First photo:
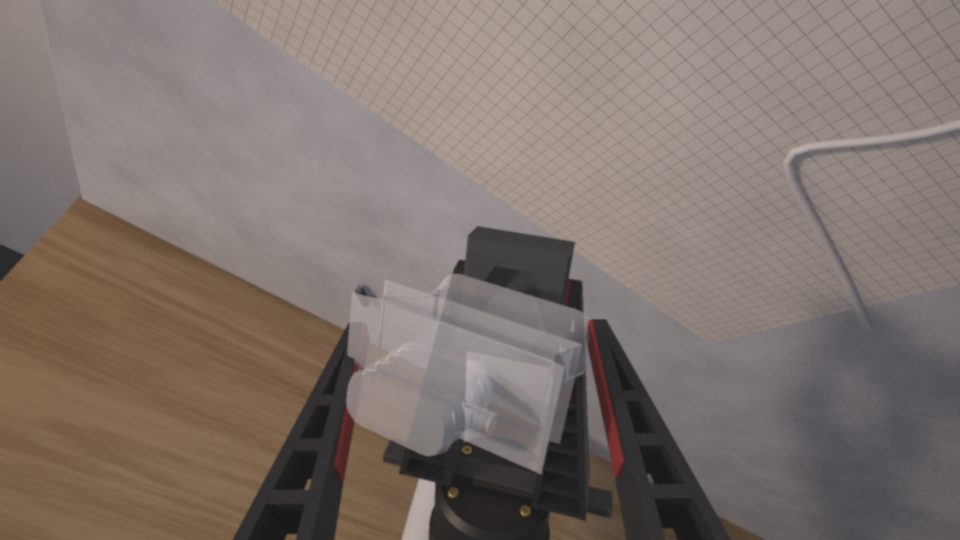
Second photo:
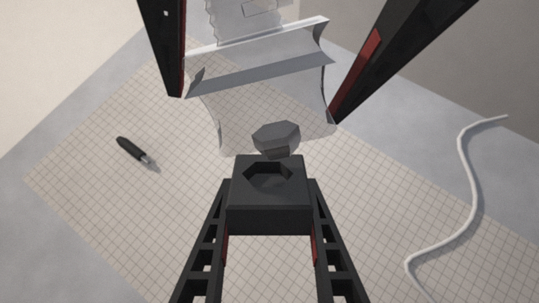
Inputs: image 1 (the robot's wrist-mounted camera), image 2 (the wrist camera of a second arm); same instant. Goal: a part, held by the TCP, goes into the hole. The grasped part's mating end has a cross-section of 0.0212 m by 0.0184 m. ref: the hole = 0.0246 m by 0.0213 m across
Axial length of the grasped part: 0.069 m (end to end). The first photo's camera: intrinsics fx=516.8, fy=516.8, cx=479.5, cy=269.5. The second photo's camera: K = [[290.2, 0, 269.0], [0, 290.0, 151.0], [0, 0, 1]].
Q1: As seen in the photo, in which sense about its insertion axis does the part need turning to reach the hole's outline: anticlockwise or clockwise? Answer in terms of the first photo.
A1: anticlockwise
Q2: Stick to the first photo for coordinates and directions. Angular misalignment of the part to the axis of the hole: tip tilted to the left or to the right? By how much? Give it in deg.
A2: Right, 14°
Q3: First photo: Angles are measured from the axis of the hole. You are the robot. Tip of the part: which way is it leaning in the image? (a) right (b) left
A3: a
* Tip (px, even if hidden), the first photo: (519, 317)
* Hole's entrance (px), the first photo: (508, 298)
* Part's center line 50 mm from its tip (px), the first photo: (439, 379)
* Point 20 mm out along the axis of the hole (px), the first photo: (498, 320)
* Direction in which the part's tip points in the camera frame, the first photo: [0.44, -0.21, 0.87]
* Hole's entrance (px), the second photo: (267, 173)
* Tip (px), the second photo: (280, 150)
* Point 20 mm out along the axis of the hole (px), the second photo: (267, 135)
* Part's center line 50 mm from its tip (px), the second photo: (249, 35)
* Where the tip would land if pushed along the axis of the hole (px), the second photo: (279, 174)
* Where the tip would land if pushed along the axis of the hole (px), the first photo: (524, 302)
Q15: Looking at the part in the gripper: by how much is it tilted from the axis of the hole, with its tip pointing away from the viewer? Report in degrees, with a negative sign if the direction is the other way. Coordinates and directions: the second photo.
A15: -2
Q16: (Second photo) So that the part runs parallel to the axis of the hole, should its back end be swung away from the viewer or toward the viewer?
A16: Toward
